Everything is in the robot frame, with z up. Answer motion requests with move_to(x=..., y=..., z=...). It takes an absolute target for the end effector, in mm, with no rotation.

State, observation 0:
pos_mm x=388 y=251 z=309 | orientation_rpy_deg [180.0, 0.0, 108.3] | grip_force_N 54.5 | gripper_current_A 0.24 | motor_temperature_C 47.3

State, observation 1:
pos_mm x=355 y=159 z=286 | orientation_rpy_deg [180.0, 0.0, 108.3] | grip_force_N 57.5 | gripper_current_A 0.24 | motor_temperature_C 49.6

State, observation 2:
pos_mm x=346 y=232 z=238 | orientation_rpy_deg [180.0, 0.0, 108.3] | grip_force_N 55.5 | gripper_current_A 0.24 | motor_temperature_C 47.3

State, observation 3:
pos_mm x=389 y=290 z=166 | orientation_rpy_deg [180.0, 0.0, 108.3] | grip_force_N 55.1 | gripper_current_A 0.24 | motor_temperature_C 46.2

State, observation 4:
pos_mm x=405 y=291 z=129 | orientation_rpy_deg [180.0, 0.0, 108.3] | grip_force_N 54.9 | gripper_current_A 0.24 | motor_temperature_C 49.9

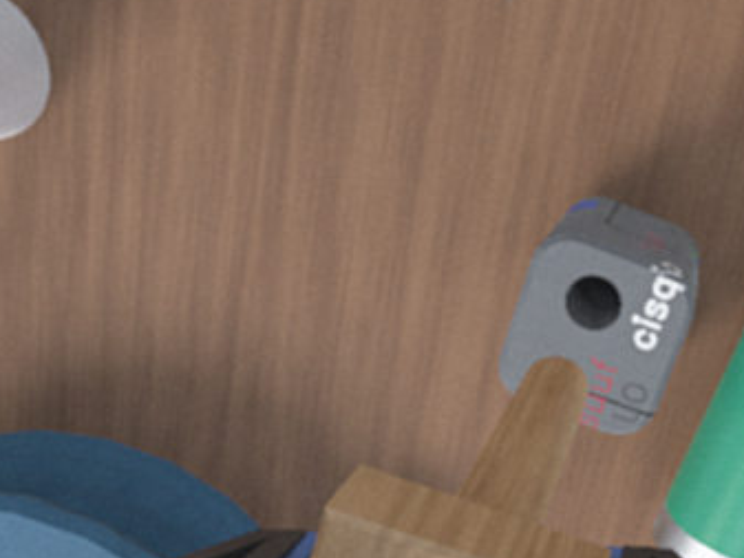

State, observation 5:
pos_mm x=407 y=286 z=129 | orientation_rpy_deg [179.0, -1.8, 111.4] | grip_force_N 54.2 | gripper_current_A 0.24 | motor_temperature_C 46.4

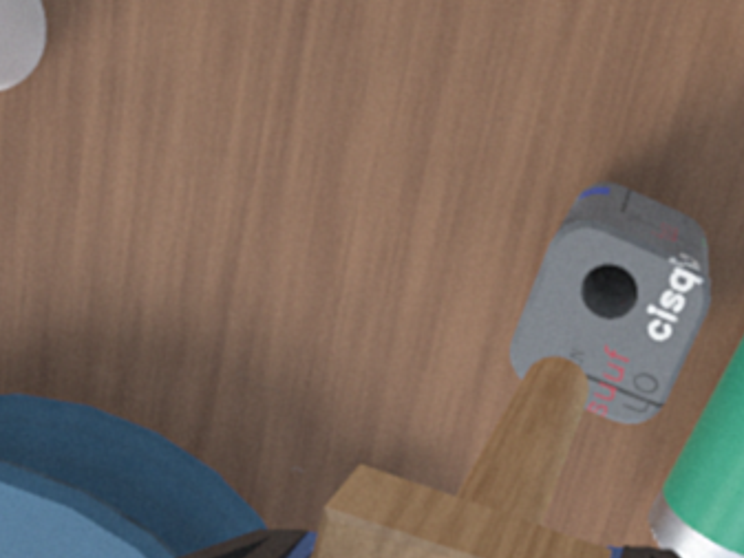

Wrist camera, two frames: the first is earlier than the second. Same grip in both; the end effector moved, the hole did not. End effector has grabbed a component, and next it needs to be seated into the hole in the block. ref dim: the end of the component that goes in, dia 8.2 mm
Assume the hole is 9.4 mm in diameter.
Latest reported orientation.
[179.0, -1.8, 111.4]

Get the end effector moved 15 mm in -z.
move_to(x=407, y=286, z=114)

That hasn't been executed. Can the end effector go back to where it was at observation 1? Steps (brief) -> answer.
Now at x=407 y=286 z=129
Move by x=-52 y=-127 z=157
x: 407 - 52 = 355
y: 286 - 127 = 159
z: 129 + 157 = 286
Answer: move_to(x=355, y=159, z=286)
